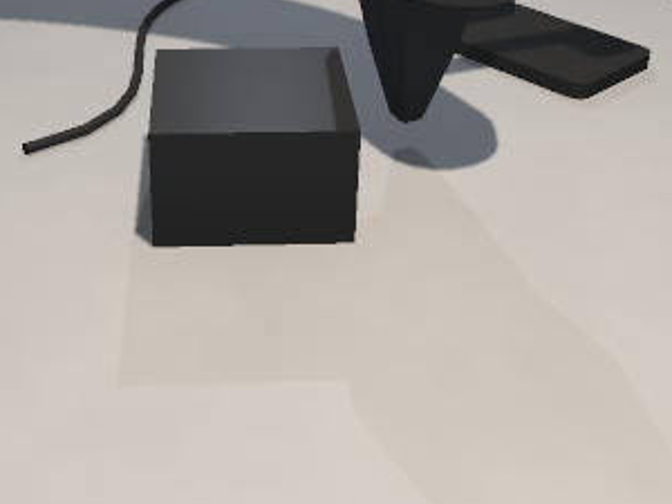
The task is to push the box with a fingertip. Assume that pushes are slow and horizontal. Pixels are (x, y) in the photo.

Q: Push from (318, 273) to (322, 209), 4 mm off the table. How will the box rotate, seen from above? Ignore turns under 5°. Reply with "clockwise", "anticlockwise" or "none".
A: anticlockwise
